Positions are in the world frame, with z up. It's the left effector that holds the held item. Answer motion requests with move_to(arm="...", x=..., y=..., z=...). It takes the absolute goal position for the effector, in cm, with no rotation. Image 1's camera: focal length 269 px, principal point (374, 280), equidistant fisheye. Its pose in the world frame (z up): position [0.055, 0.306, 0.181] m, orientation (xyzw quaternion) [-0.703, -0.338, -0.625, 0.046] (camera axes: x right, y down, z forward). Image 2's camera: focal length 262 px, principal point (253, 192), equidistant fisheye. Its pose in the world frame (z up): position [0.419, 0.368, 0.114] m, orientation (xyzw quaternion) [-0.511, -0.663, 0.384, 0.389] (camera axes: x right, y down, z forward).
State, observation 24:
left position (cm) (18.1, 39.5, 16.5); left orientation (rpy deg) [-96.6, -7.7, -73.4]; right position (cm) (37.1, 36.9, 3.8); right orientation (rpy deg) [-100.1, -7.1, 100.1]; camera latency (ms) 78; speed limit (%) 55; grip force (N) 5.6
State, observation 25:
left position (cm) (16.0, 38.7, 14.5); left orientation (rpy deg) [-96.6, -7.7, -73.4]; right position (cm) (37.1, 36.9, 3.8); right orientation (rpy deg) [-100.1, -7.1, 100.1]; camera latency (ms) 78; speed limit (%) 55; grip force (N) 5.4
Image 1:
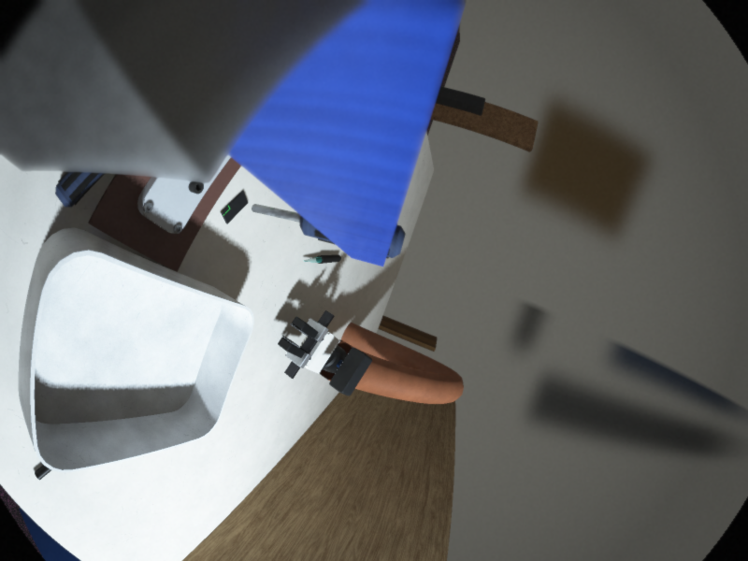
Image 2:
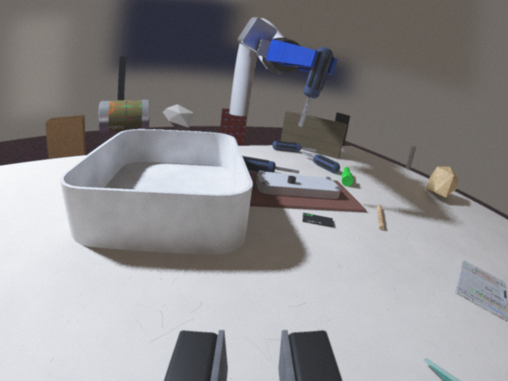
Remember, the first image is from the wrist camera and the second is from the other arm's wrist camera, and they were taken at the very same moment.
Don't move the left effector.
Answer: move_to(arm="left", x=16.0, y=38.7, z=14.5)
